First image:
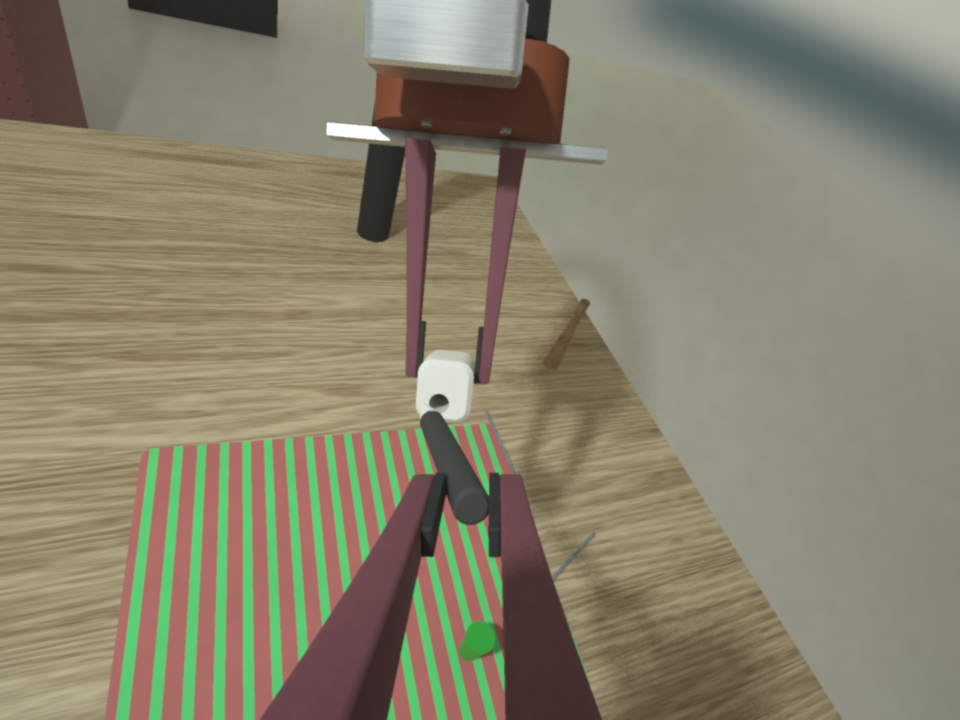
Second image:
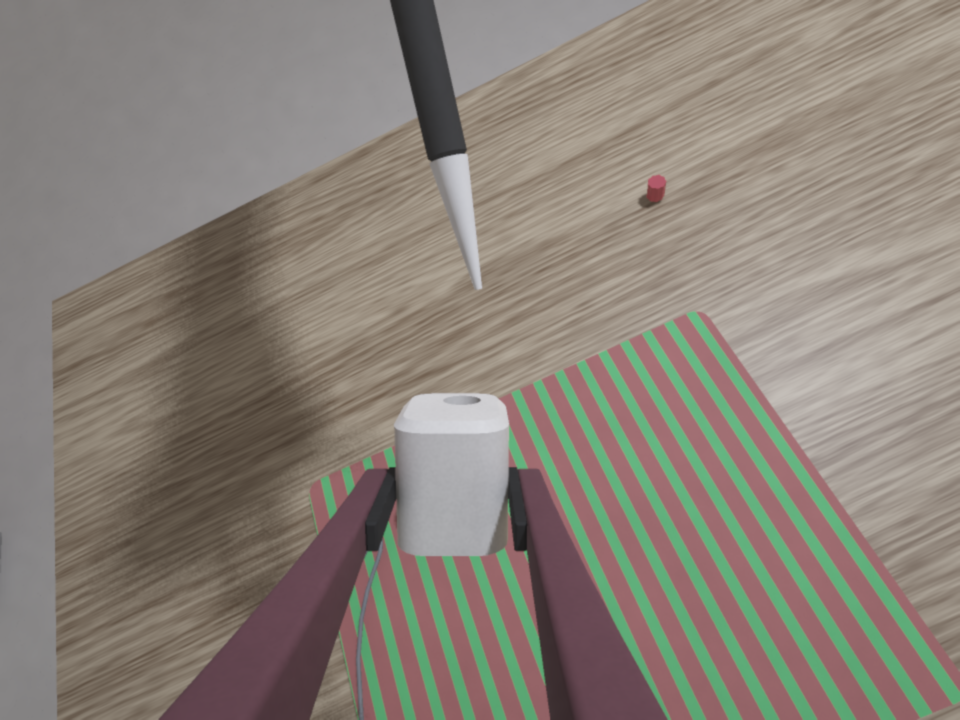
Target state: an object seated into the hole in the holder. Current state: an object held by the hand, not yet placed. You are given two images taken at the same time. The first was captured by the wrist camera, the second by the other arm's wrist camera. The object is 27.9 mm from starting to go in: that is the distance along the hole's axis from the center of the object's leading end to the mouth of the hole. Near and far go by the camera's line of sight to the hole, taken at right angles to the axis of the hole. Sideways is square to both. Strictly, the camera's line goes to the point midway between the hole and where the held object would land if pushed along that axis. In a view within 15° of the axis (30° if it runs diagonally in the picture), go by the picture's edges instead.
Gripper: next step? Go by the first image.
Tilt the object's tail end 11° to the left and 8° further from the camera, pivoting on its tip. Shift the object 6 mm to the right and 5 mm further from the camera. Then push it straight in.
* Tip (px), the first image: (423, 404)
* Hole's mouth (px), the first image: (438, 403)
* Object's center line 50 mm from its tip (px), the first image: (439, 437)
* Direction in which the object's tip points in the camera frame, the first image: [-0.21, -0.13, 0.97]
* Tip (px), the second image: (478, 289)
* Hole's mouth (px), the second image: (462, 400)
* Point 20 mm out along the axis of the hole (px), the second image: (461, 320)
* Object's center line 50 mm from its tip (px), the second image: (424, 53)
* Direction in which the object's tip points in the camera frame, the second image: [0.23, 0.95, 0.23]
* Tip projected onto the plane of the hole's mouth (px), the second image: (478, 407)
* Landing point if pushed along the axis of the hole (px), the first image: (431, 388)

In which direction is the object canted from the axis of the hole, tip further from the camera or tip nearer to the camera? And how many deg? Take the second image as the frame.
Further, 3°
